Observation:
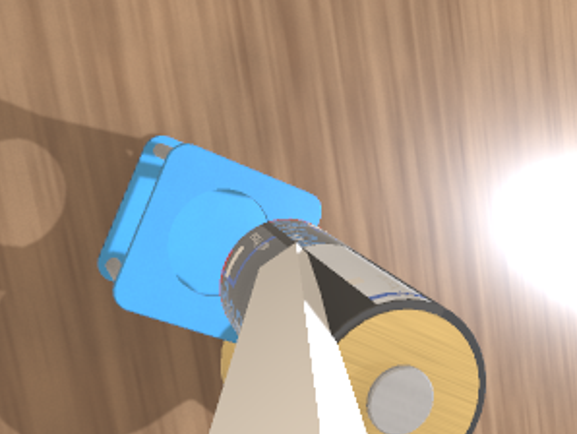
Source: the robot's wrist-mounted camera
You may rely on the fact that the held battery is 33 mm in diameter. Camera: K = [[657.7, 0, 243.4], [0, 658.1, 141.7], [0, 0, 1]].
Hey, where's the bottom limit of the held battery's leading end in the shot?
(282,345)

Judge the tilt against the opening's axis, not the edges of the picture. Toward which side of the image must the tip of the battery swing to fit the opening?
Left

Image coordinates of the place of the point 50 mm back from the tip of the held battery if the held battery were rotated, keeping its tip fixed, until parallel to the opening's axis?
(395,360)

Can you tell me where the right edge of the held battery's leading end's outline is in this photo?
(344,277)

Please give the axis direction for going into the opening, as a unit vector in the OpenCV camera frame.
[-0.35, -0.08, 0.93]

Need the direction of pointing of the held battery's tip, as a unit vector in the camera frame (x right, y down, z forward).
[-0.25, -0.10, 0.96]

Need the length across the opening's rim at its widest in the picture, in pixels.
110 px

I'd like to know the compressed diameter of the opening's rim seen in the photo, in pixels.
100 px

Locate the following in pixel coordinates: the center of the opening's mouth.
(221,243)

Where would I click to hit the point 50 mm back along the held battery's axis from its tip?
(369,369)

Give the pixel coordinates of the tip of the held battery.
(283,282)

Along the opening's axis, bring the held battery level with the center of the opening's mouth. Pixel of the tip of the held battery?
(225,242)

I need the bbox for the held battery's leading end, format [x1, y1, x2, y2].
[219, 218, 344, 345]

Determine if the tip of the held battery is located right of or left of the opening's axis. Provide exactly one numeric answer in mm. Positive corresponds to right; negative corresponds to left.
1.6

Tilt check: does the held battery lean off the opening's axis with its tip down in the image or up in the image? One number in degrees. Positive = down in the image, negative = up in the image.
-1

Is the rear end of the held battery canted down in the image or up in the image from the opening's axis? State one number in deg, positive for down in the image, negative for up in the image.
1
